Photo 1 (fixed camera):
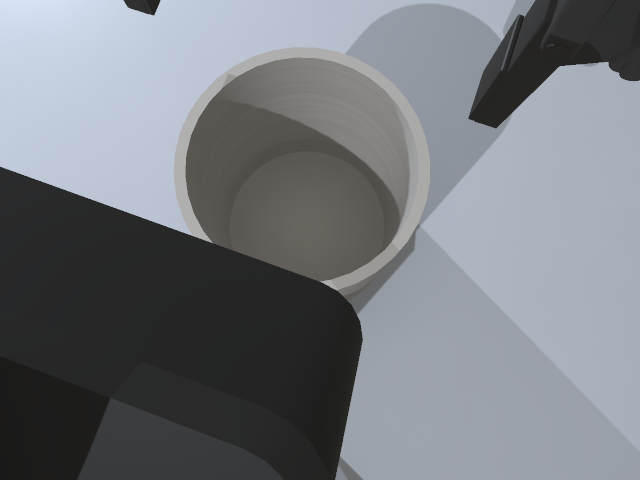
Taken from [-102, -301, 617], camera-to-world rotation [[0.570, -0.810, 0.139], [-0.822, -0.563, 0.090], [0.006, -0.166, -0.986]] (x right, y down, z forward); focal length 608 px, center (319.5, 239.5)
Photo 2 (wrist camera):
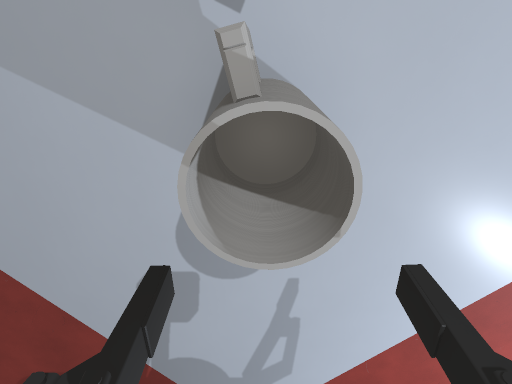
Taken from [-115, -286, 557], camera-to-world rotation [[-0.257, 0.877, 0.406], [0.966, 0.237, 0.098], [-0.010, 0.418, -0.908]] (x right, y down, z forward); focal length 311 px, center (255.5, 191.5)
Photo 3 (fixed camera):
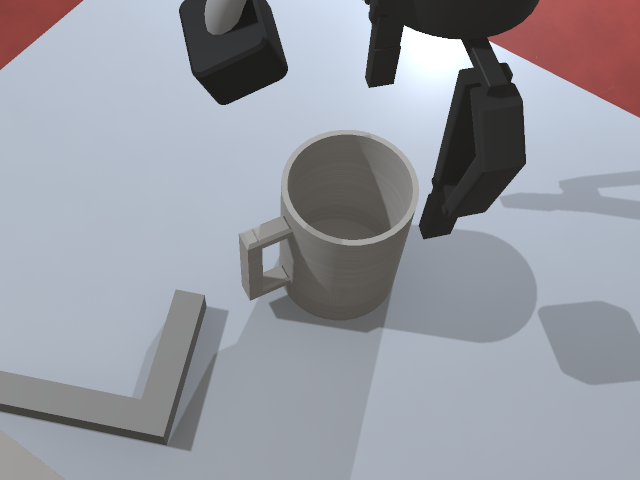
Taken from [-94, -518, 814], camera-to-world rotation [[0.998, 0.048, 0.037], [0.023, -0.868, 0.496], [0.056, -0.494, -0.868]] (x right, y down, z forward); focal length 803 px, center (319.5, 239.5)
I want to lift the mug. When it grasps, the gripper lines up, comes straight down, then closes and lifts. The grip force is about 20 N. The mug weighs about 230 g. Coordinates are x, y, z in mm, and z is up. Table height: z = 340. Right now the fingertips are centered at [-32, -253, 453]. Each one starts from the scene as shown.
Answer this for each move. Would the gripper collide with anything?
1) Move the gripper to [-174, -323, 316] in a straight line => Yes.
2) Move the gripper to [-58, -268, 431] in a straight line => No.
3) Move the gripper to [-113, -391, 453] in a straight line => No.
